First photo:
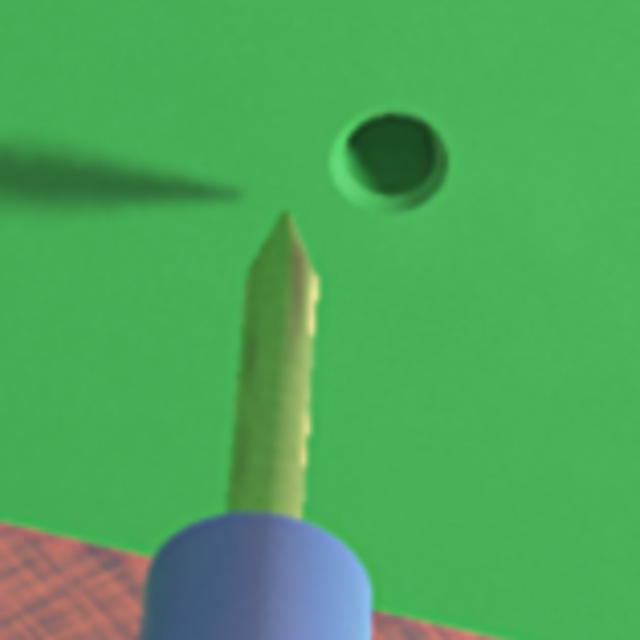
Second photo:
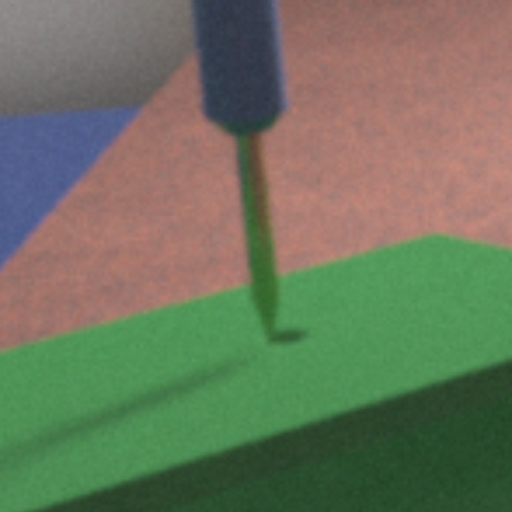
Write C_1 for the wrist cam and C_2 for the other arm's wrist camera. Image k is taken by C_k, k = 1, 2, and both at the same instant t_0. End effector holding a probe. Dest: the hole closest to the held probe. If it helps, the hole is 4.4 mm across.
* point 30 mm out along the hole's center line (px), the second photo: [258, 74]
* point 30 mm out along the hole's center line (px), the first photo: [384, 617]
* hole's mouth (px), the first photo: [389, 162]
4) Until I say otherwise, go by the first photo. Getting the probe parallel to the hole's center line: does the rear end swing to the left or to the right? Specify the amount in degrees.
0.9° right
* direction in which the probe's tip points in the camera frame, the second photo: [0.10, 0.99, 0.08]
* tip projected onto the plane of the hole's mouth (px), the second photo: [271, 350]
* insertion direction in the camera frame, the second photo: [0.09, 0.99, 0.06]
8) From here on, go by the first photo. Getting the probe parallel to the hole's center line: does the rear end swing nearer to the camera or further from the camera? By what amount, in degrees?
0.1° nearer
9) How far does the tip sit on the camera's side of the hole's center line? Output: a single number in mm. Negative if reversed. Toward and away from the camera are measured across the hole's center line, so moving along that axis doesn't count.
-2.2
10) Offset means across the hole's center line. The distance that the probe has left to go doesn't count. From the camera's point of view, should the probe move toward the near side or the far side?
Toward the near side.
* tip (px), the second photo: [270, 338]
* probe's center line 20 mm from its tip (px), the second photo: [251, 162]
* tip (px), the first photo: [285, 215]
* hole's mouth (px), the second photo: [283, 336]
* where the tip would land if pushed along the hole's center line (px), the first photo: [286, 198]
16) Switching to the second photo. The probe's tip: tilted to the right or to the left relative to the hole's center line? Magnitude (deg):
0.5° right
